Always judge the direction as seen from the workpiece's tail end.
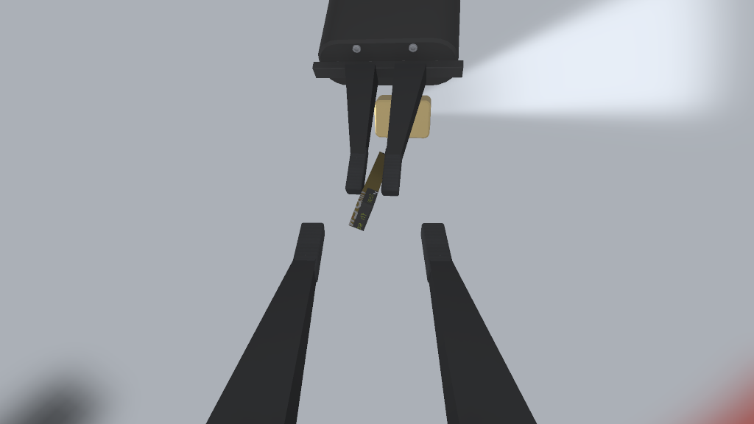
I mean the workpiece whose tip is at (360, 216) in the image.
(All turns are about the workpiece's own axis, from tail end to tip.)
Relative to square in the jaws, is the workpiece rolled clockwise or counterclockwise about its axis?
Counterclockwise
